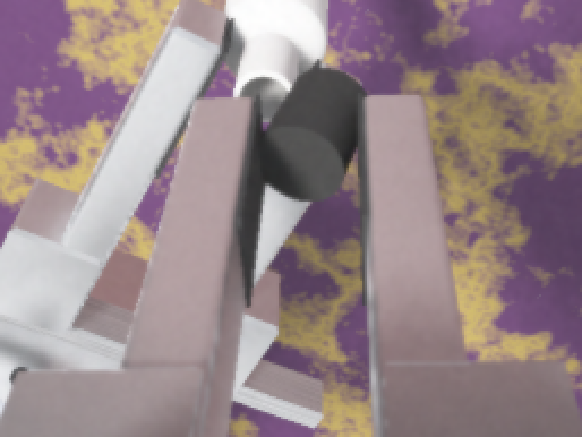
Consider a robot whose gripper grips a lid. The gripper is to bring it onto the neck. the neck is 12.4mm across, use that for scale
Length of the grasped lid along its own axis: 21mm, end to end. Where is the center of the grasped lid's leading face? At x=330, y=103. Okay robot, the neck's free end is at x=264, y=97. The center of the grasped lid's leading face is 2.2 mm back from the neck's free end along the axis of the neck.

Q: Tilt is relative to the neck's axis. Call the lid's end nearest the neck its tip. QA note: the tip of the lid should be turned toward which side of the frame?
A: Left
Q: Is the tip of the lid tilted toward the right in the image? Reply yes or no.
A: yes
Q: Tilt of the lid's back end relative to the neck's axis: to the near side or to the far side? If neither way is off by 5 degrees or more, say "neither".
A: neither
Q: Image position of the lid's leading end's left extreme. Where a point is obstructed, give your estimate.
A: x=290, y=94
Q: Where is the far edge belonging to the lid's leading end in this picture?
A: x=326, y=136
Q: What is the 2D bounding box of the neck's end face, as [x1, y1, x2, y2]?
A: [233, 71, 295, 122]
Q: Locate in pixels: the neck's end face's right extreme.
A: x=295, y=100
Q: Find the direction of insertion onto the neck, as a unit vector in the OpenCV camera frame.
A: [-0.02, -0.52, 0.85]
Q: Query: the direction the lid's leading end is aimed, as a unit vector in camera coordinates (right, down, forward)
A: [0.24, -0.51, 0.83]
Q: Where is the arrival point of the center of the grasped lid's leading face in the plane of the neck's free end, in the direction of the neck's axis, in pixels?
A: x=330, y=97
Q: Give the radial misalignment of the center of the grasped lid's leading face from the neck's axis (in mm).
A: 13.3 mm
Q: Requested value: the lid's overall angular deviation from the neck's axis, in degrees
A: 15 degrees
